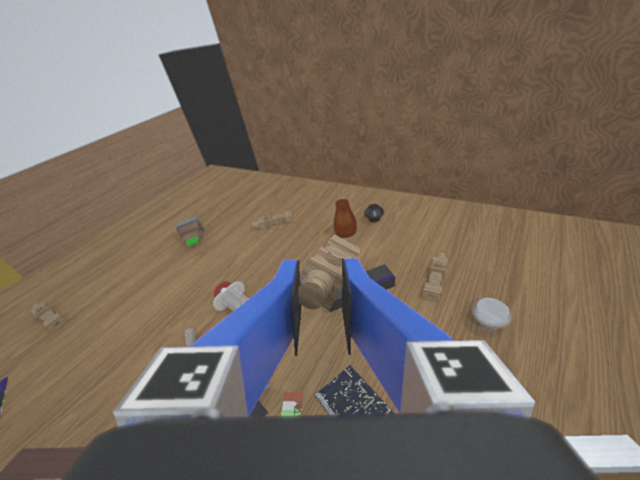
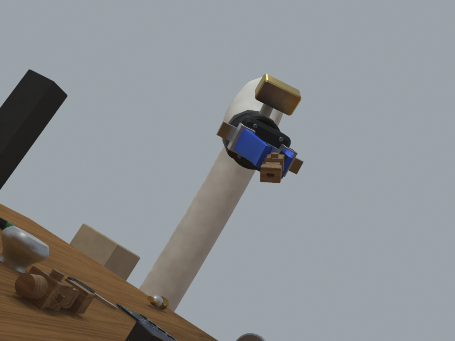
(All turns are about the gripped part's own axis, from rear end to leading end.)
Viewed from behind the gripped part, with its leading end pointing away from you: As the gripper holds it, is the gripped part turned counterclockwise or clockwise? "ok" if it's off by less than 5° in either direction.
Clockwise
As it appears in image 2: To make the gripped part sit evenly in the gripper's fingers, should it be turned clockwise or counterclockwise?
Clockwise
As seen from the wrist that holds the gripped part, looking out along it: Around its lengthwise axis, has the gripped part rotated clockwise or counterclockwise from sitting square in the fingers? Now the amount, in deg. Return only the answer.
27° clockwise
